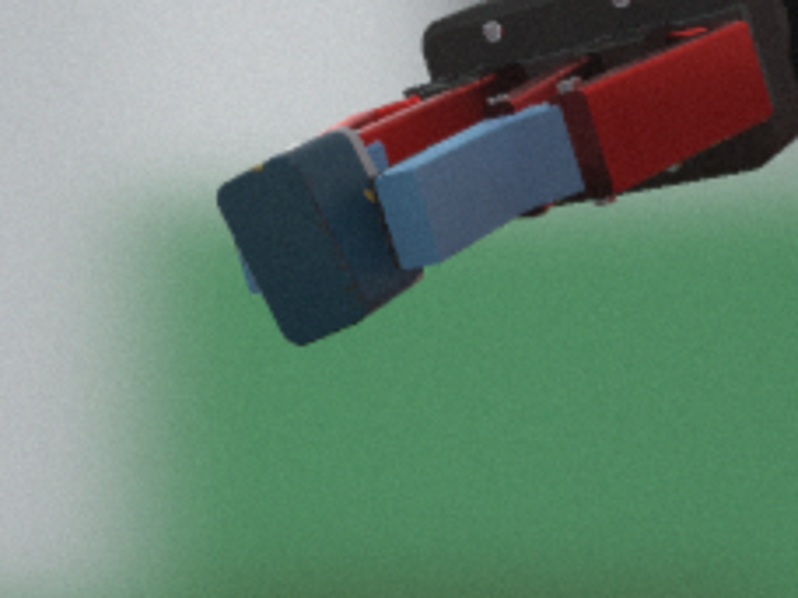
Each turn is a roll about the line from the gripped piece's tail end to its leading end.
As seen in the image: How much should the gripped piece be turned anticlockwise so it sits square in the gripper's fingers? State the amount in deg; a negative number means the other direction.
-12
